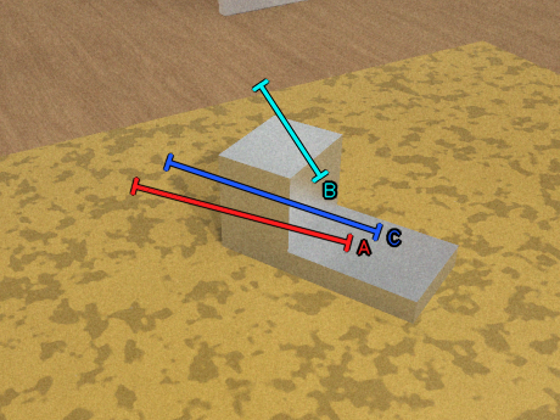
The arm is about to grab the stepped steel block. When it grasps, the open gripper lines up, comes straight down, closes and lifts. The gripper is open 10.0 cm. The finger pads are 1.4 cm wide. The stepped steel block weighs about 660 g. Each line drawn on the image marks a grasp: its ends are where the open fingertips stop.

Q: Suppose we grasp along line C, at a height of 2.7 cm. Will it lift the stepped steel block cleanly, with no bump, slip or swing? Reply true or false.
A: true
